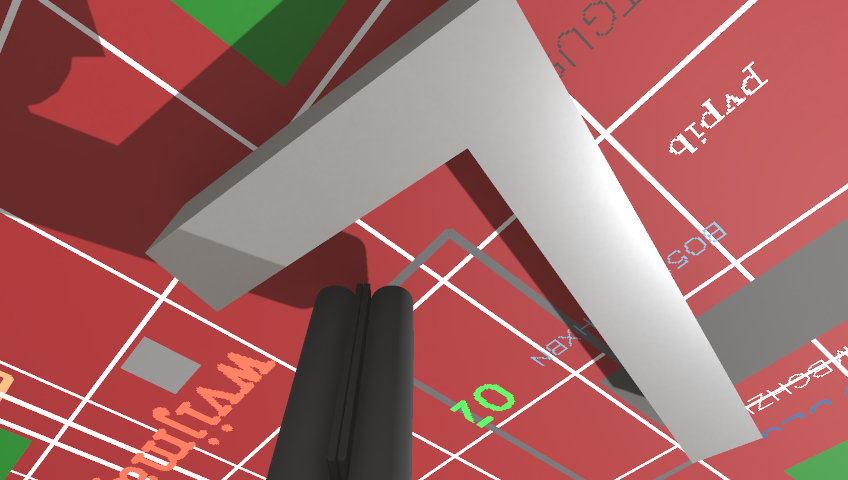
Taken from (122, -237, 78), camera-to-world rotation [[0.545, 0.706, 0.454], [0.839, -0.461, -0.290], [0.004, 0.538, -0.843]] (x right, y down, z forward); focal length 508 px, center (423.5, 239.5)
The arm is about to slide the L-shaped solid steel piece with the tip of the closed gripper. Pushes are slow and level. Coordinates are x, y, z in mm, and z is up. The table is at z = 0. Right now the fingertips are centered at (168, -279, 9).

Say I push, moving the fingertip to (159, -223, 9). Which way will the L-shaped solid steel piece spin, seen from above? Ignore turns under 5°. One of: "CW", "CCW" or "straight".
CW
